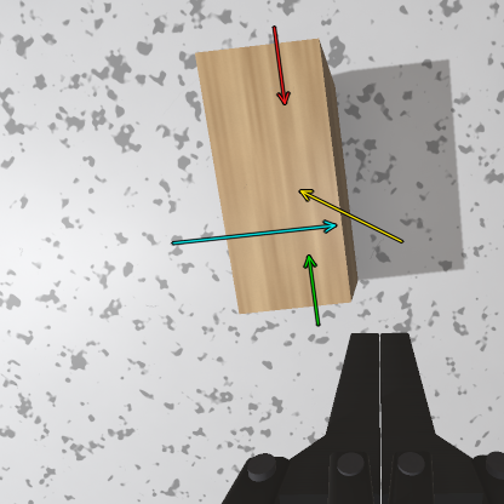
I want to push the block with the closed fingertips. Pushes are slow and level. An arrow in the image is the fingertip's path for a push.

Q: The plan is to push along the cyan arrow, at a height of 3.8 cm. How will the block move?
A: It slides, and turns counterclockwise by about 45° (seen from above).
